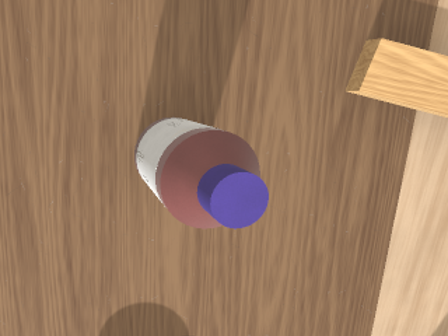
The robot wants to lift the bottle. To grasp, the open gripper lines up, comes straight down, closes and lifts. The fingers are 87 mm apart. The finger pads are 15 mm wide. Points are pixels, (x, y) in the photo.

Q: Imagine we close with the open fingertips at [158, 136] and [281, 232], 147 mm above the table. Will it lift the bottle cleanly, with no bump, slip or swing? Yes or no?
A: Yes
